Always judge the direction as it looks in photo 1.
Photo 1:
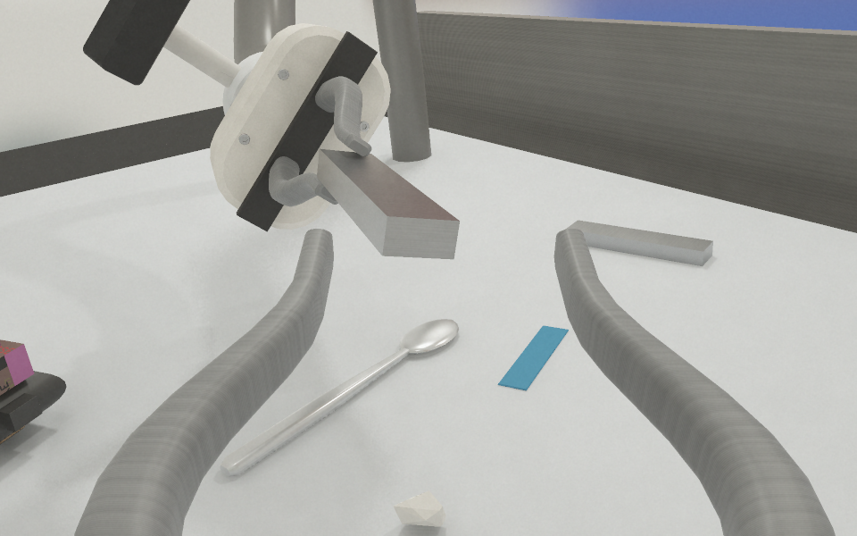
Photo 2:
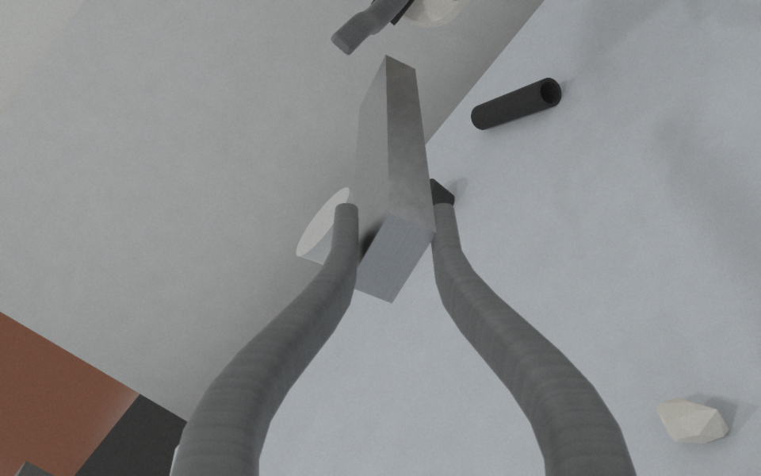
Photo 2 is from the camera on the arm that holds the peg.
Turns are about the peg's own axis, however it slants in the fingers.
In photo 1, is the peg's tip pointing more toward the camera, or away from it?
Toward

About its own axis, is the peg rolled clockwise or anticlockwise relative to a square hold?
Anticlockwise
